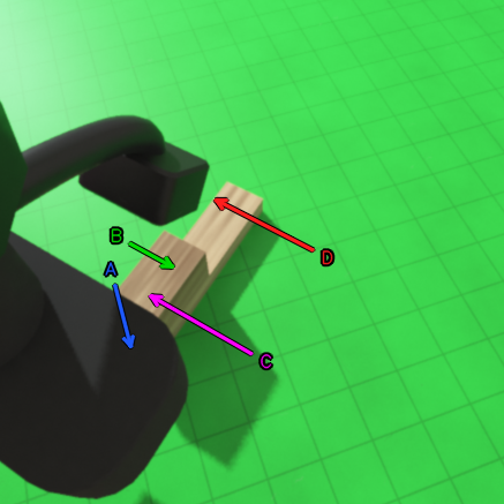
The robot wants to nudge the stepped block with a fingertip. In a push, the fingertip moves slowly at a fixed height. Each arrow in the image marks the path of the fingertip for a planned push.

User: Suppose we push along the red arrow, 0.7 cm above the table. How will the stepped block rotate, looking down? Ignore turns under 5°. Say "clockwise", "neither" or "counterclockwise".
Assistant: counterclockwise
